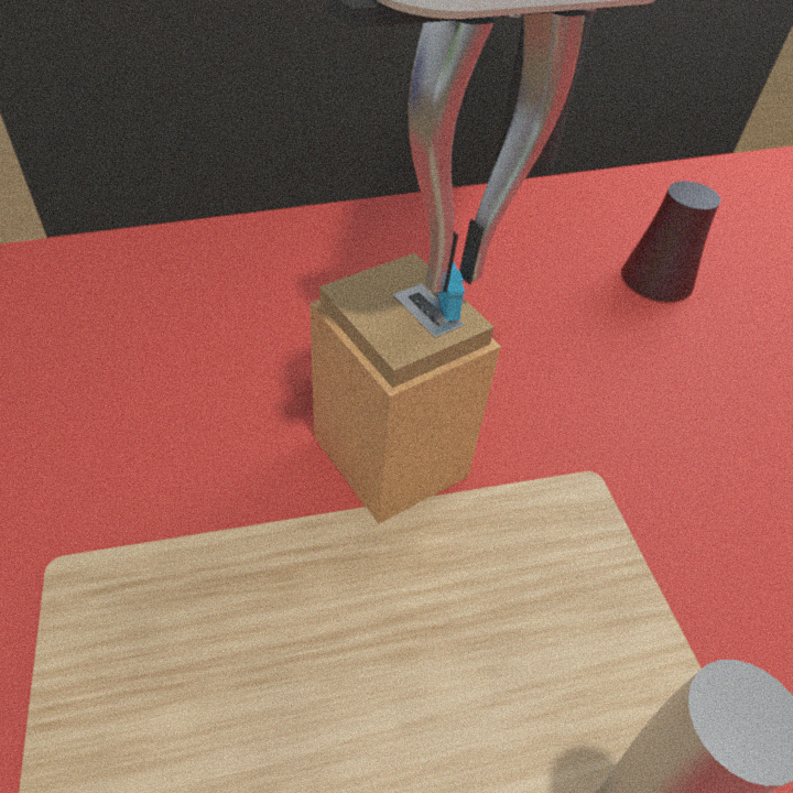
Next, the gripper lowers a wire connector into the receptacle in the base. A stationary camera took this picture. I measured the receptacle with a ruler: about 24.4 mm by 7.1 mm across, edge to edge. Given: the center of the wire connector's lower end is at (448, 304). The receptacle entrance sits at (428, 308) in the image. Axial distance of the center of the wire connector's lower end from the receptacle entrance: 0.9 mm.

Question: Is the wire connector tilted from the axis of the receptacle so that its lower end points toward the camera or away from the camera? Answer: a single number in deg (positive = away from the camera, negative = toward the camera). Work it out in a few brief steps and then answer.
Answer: If it were straight, the wire connector would be seen about 50° from end-on
It's seen about 53° from end-on
Its upper end leans 53 - 50 = 3° away from the camera, so its lower end points toward the camera
Answer: -3
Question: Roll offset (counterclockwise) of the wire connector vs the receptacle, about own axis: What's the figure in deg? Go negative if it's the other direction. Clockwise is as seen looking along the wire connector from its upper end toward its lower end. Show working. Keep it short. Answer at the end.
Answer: Across its lower end, its midline runs from (441, 305) to (455, 304)
Matched to the receptacle, that would run from (442, 307) to (453, 302)
So it's rolled about 26° clockwise
Answer: -26
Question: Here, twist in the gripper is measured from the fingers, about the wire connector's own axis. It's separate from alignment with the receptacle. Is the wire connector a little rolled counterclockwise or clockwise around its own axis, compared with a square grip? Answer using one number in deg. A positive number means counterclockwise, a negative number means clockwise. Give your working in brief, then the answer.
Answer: Across its lower end, its midline runs from (441, 305) to (455, 304)
Square in the fingers, that would run from (442, 307) to (453, 302)
So it's rolled about 26° clockwise
Answer: -26
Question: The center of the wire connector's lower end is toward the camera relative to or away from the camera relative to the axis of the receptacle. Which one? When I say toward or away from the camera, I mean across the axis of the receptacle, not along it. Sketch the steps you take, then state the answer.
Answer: Lower end at (448, 304), receptacle at (428, 308)
Gap along the axis ≈ 0.9 mm
Pushed straight in, it lands at (447, 306)
Its miss has a component of 5.2 px away from the camera
Scale that way ≈ 1.38 px/mm
Offset = 5.2 / 1.38 = 3.8 mm
Answer: Away
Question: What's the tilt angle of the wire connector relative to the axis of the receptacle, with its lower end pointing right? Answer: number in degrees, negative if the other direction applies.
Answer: +2
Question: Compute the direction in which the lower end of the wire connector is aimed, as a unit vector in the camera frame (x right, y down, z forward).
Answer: [-0.03, 0.71, 0.71]
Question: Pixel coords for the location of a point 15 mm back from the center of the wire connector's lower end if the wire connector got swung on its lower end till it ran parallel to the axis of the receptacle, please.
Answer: (452, 279)
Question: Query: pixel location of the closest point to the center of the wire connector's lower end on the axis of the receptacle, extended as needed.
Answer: (428, 307)
